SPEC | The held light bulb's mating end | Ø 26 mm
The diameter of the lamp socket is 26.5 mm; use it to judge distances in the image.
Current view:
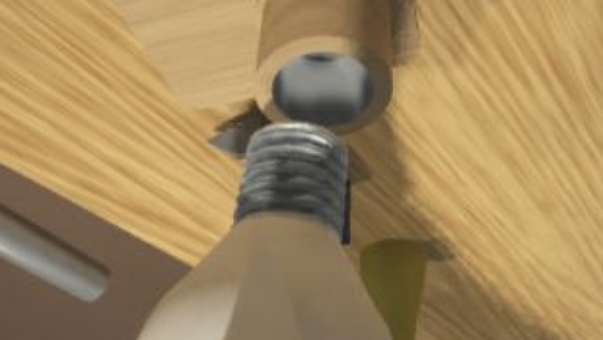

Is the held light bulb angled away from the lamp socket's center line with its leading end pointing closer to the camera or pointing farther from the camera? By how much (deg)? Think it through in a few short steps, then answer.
If it were straight, the held light bulb would be seen about 51° from end-on
It's seen about 54° from end-on
Its tail end leans 54 - 51 = 3° farther from the camera, so its leading end points closer to the camera
=> Closer, 3°
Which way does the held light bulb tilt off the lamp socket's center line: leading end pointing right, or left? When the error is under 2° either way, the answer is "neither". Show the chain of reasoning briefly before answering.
Leading end at (297, 152)
20 mm back along its center line: (288, 221)
If it were straight, that would be at (293, 219)
The difference has a component of 5.7 px left
At about 4.31 px/mm, that's 5.7 / 4.31 = 1.3 mm
Its tail end leans asin(1.3 / 20) = 4° that way, so its leading end points right
=> Right
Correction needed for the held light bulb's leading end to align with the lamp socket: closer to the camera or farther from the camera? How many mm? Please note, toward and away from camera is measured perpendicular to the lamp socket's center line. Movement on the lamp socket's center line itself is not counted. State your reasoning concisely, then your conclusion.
Leading end at (297, 152), lamp socket at (322, 92)
Gap along the axis ≈ 17.8 mm
Pushed straight in, it lands at (301, 99)
Its miss has a component of 7.6 px farther from the camera
Scale that way ≈ 2.78 px/mm
Offset = 7.6 / 2.78 = 2.7 mm
=> Closer, 2.7 mm
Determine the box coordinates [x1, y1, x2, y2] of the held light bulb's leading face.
[251, 121, 345, 178]
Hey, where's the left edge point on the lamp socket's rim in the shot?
(271, 90)
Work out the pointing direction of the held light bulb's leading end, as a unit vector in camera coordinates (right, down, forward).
[0.14, -0.89, 0.44]
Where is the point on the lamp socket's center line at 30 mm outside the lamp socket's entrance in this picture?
(319, 186)
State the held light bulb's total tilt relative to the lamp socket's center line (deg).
5°
